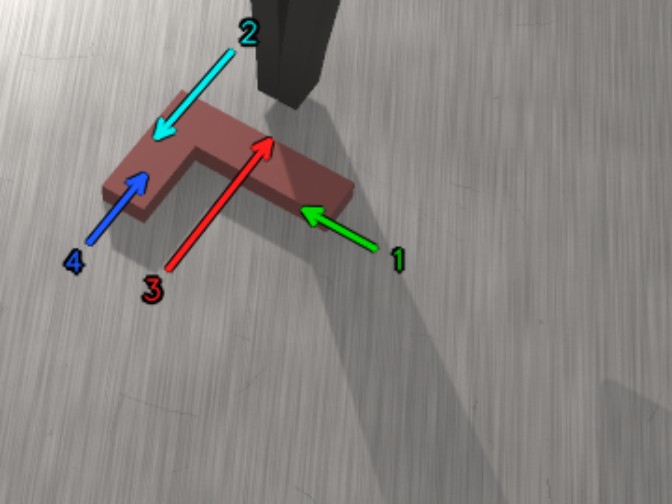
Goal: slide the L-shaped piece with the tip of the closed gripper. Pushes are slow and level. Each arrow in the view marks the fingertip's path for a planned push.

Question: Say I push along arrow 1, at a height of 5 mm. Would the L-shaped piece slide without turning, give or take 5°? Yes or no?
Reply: Yes

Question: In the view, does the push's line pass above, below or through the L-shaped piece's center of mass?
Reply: Through it

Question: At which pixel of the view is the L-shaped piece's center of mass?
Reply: (221, 164)

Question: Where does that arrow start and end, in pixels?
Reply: From (374, 248) to (304, 209)
